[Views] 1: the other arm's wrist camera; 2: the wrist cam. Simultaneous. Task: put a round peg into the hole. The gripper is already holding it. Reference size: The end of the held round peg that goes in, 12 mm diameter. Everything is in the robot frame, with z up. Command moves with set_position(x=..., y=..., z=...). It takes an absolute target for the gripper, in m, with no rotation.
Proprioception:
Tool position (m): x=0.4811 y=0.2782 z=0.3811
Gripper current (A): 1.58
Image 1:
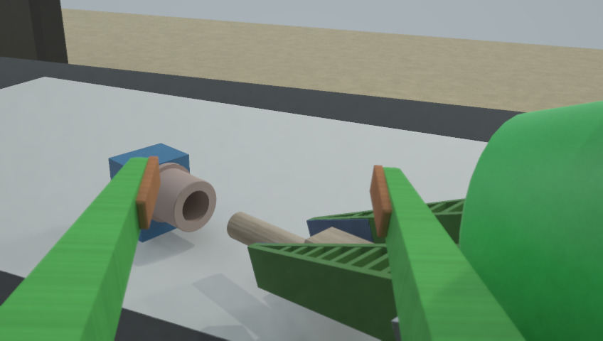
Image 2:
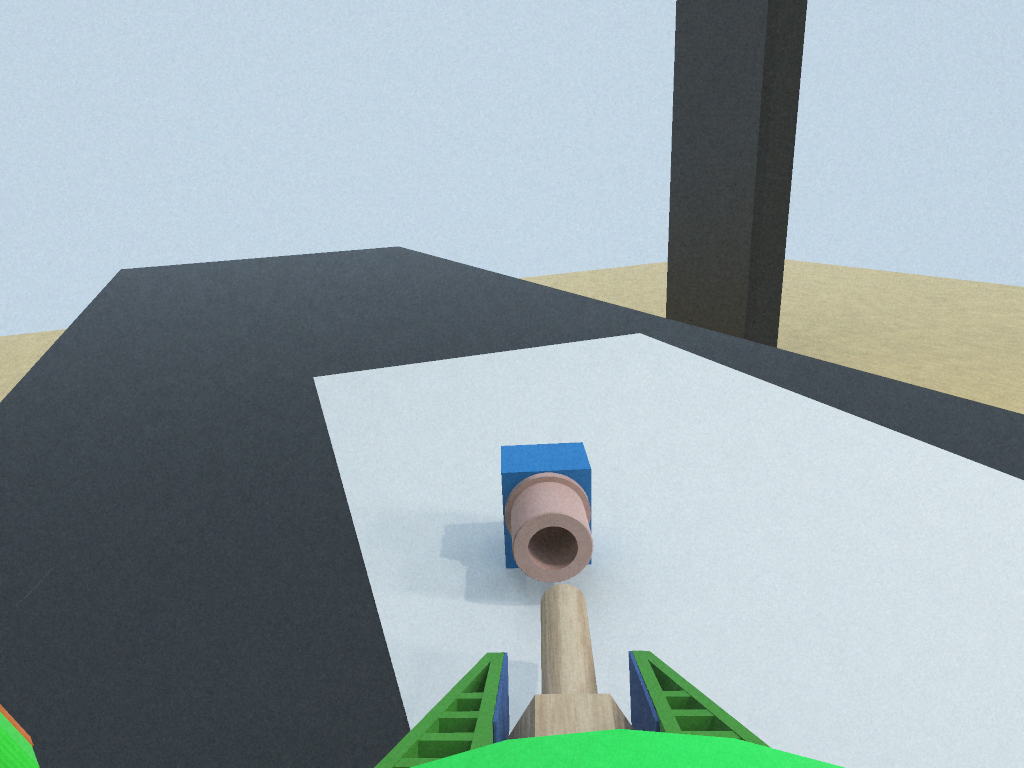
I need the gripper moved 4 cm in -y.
set_position(x=0.4811, y=0.2382, z=0.3811)
